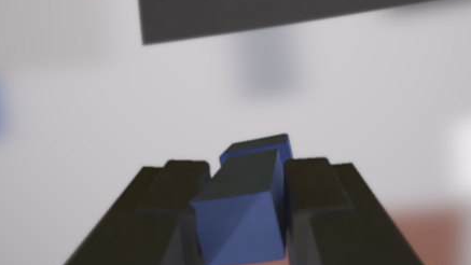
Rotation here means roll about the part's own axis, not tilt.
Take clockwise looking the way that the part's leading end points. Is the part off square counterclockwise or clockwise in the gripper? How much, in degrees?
Counterclockwise, 10°
